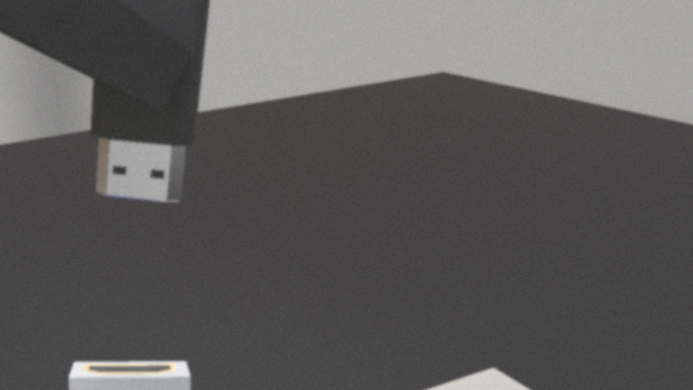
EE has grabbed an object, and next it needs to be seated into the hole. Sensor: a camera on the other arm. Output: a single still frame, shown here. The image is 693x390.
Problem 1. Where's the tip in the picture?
[138, 196]
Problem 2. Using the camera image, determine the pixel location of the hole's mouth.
[129, 369]
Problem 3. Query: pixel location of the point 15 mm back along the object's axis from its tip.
[145, 99]
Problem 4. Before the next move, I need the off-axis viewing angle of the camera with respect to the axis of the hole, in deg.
76
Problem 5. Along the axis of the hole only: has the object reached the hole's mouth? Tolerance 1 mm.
No
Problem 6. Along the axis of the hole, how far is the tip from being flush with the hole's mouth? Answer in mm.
29 mm
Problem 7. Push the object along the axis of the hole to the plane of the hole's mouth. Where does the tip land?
[139, 369]
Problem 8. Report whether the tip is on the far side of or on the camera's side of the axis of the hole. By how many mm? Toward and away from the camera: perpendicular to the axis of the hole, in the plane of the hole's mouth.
0 mm
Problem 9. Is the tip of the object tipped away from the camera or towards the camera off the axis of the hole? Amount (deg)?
10° away
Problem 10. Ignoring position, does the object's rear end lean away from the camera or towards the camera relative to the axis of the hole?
Towards
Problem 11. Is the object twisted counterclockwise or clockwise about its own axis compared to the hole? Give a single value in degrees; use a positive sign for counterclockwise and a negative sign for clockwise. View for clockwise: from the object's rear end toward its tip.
-7
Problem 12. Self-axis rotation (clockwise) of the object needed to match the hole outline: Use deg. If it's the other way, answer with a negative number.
-7
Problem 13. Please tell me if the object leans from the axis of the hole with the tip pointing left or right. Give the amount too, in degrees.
5° left
